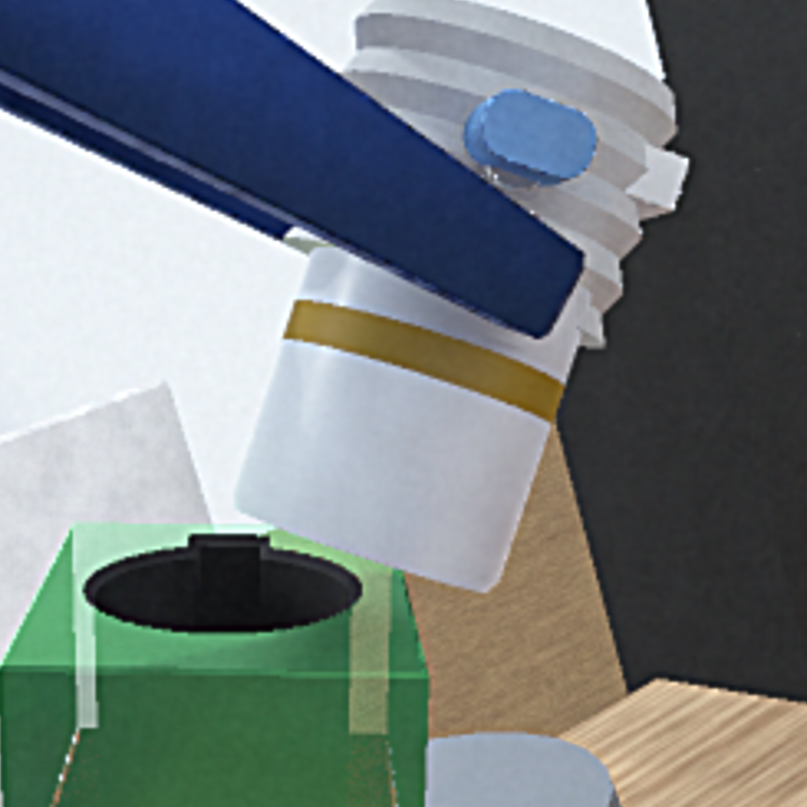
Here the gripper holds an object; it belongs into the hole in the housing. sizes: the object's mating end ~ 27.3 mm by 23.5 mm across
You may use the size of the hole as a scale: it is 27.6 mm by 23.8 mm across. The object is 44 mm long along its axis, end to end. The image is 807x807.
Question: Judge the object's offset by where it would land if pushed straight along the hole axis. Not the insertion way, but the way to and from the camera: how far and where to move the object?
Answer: 9.2 mm farther from the camera

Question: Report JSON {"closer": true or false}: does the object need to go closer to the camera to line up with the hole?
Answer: {"closer": false}

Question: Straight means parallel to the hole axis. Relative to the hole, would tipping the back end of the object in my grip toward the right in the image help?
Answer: No

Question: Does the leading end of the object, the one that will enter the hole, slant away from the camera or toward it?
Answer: toward

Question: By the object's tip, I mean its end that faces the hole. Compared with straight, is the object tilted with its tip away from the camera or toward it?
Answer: It's tilted with its tip toward the camera.

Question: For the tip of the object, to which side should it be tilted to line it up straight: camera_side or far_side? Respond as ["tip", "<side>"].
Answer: ["tip", "far_side"]

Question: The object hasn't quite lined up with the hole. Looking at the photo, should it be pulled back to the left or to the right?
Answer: It should be pulled back to the left.

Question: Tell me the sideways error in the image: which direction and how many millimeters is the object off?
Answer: Right, 12.1 mm
